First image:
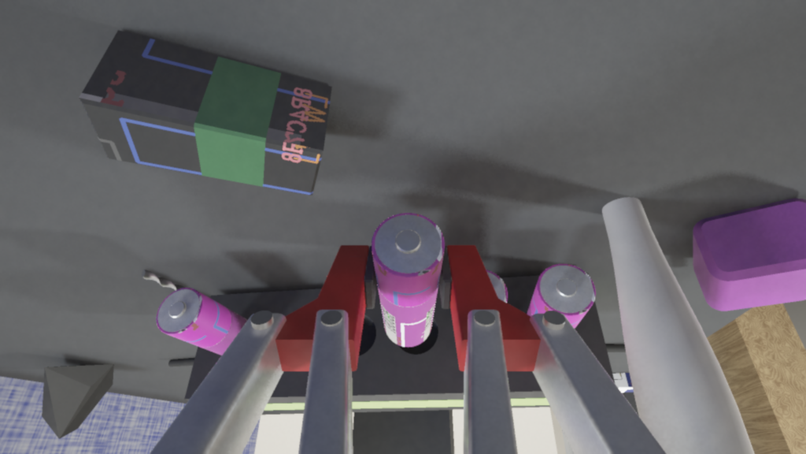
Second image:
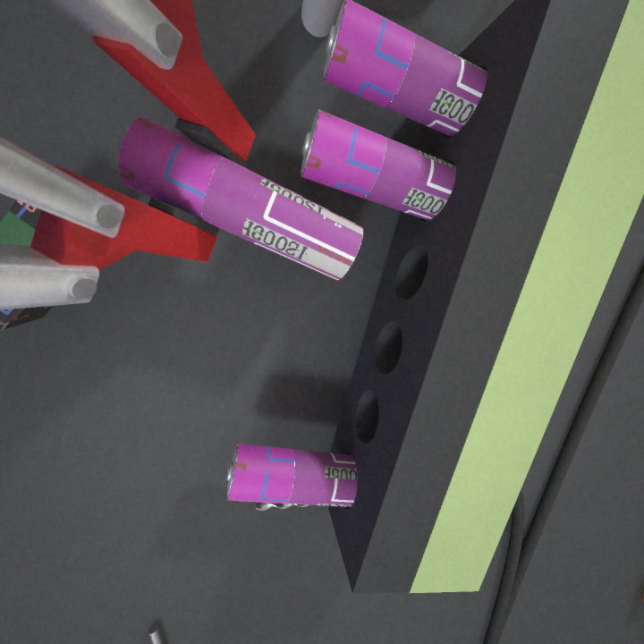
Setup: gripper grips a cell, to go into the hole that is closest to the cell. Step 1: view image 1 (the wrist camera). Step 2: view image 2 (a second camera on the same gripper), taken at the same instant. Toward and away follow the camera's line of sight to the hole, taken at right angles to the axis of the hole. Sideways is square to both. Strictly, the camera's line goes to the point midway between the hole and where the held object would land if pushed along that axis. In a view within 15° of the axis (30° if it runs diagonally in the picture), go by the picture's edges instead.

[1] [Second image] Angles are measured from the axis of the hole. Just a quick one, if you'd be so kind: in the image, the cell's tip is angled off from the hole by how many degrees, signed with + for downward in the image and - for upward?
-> +9°
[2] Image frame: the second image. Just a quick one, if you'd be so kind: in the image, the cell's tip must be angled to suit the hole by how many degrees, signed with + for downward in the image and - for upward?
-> -9°
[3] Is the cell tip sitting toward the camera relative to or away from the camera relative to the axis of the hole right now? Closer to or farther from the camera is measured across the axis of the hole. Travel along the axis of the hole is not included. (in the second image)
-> toward
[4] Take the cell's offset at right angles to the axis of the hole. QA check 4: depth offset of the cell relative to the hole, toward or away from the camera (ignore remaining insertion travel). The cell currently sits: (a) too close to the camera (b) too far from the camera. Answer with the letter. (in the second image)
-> a
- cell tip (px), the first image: (408, 323)
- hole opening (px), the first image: (416, 331)
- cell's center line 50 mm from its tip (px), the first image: (408, 268)
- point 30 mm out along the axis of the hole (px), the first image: (405, 311)
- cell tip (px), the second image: (349, 254)
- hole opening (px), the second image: (410, 273)
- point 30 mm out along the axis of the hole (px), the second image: (331, 250)
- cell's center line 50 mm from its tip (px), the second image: (193, 180)
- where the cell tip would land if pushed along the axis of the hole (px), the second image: (415, 273)
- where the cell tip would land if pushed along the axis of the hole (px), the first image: (416, 339)
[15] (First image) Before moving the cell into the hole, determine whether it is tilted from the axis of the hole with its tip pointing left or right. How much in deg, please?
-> left, 9 degrees
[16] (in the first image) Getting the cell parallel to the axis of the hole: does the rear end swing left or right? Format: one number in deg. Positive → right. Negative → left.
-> -9
